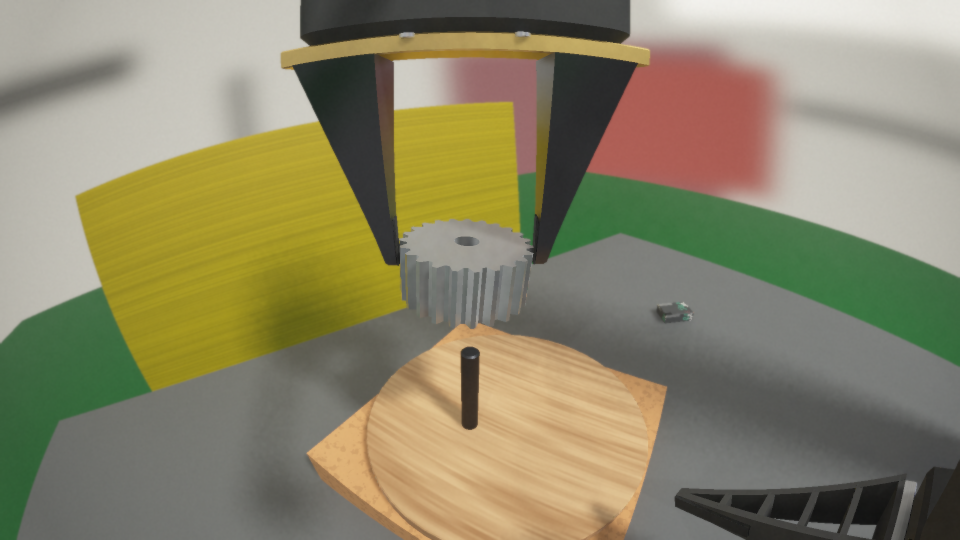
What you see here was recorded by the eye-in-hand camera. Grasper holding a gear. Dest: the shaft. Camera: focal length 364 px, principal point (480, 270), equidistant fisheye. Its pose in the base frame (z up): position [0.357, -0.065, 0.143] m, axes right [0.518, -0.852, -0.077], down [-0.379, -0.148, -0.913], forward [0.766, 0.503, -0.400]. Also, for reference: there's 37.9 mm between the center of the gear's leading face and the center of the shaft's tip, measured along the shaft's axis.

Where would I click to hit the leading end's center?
(463, 291)
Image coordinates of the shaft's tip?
(470, 351)
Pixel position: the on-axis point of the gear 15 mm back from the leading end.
(465, 257)
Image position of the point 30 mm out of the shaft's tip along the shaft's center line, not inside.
(470, 297)
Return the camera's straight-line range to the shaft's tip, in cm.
17.4 cm
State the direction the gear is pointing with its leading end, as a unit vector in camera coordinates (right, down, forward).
[-0.07, 0.89, 0.45]
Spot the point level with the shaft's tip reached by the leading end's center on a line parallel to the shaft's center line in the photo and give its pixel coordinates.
(464, 363)
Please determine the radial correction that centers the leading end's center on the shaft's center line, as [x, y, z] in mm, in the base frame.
[8.6, 2.2, 0.3]
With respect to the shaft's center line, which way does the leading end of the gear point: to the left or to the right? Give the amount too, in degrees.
3 degrees left
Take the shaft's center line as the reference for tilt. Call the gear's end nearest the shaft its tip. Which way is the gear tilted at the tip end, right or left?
Left
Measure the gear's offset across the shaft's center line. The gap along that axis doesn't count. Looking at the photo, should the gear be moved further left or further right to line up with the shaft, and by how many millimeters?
Further right, 2.8 mm
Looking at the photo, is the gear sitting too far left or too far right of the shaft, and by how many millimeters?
Too far left, 2.8 mm
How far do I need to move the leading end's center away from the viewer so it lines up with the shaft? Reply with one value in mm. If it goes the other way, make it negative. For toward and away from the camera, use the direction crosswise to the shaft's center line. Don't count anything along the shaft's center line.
8.4
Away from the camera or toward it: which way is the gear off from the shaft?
toward
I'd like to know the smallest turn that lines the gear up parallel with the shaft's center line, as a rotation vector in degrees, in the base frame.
[-2, -2, 0]
